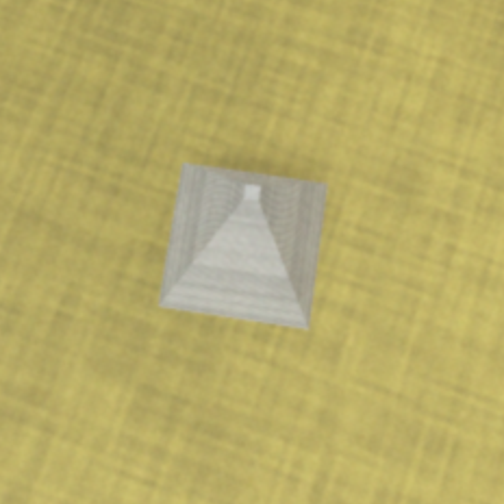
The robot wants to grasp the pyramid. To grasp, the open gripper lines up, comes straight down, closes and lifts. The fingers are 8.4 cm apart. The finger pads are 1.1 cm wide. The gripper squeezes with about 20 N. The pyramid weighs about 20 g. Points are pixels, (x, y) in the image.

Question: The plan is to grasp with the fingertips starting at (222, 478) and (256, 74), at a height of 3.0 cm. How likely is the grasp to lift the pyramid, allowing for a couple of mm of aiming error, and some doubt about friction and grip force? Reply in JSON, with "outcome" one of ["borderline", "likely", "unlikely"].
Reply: {"outcome": "likely"}
